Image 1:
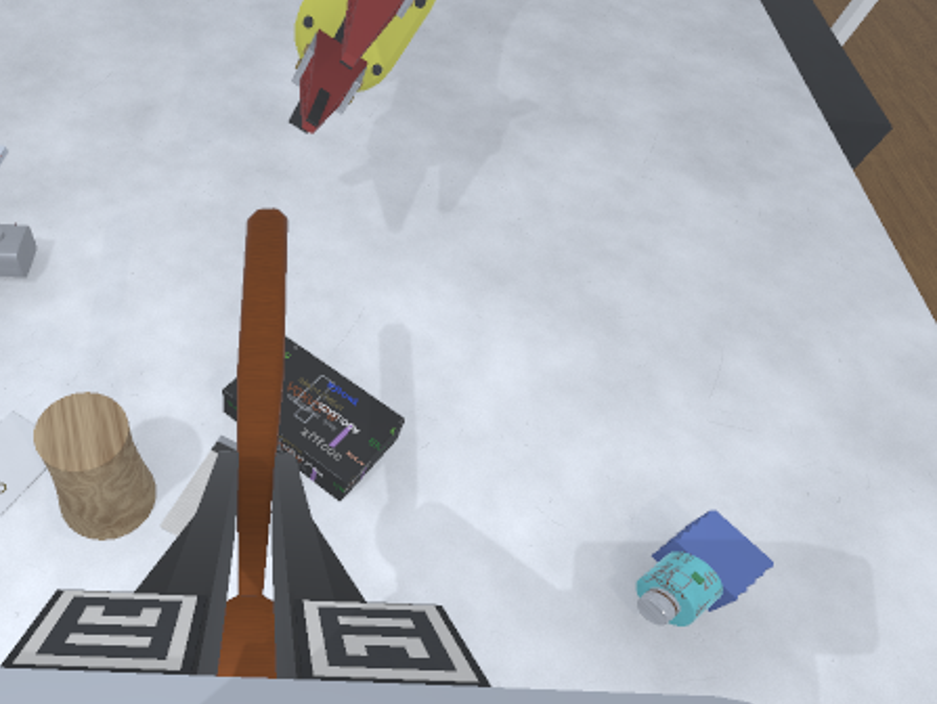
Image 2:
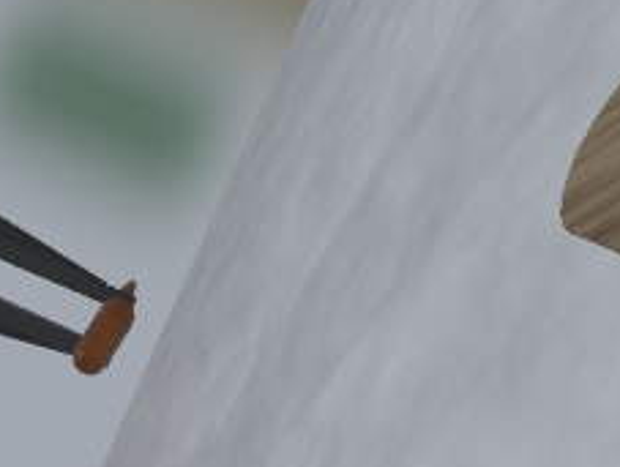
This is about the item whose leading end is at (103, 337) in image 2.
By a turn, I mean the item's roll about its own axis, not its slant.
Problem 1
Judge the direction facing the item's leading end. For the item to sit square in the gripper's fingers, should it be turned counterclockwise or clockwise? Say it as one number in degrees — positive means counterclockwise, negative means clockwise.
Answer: +10
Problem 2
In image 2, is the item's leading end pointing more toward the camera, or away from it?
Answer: toward
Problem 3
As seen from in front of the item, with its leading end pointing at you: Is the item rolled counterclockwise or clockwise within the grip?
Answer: clockwise
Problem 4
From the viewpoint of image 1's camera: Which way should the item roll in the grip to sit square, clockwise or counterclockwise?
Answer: clockwise
